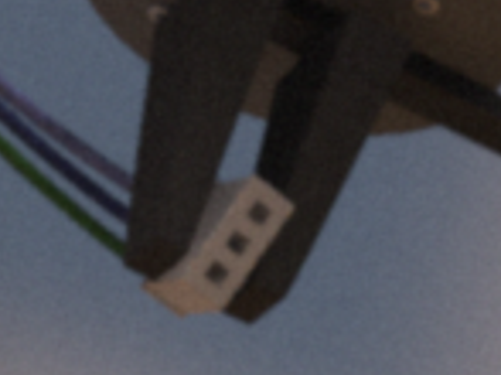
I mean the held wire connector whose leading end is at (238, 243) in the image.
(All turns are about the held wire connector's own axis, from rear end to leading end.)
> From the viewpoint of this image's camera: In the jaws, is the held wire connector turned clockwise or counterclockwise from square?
clockwise

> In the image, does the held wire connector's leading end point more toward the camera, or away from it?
toward

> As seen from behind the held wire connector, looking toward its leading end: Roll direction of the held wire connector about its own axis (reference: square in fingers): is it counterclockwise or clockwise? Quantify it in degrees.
counterclockwise, 12°

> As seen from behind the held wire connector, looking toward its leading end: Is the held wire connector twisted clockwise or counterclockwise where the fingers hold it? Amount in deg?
counterclockwise, 12°
